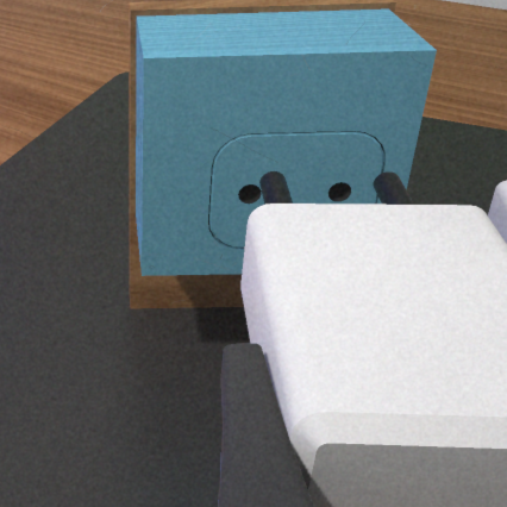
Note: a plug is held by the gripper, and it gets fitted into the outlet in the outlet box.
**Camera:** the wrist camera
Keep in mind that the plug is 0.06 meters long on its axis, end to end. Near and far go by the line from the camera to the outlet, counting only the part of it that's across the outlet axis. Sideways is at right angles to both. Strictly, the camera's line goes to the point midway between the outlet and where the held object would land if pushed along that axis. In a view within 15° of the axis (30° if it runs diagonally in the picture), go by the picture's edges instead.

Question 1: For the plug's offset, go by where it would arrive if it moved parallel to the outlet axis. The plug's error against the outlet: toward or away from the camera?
Toward

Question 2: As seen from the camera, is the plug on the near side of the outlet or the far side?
near

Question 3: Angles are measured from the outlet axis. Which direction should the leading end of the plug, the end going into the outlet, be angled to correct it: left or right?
left

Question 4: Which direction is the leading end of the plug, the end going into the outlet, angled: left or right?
right
